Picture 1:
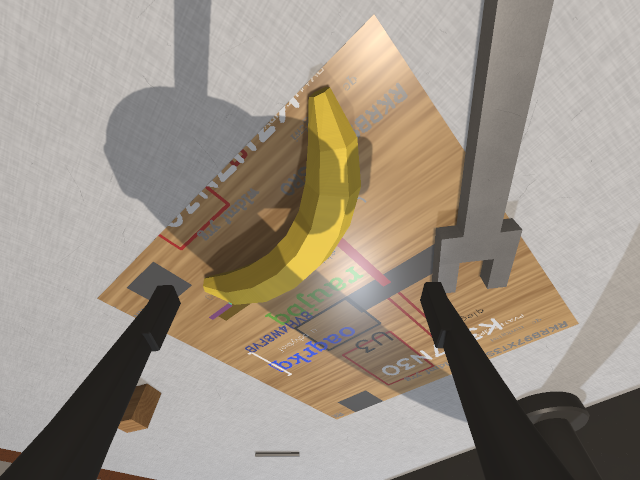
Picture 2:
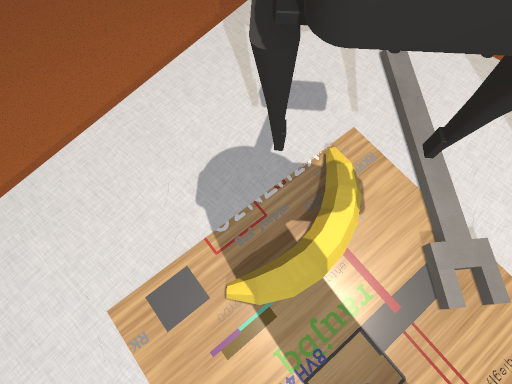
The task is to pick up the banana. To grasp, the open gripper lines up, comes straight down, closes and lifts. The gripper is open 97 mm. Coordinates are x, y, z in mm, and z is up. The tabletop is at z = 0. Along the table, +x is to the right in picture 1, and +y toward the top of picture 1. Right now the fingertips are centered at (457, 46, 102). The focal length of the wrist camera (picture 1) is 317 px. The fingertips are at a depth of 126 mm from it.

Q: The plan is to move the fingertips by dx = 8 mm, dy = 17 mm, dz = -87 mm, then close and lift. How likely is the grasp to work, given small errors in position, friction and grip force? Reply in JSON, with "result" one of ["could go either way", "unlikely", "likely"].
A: {"result": "could go either way"}

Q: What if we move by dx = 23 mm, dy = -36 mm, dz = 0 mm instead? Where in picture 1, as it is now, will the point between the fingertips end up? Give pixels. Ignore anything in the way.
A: (350, 346)

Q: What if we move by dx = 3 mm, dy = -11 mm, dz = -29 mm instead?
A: (308, 265)

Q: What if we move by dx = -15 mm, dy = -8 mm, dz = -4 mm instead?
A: (265, 299)

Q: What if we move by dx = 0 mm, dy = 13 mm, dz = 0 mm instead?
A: (297, 269)

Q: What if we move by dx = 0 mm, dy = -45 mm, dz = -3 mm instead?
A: (303, 351)

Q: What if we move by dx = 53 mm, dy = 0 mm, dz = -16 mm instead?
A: (422, 265)

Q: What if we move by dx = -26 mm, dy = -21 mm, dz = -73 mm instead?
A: (264, 228)

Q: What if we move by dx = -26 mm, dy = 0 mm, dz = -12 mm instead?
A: (239, 271)
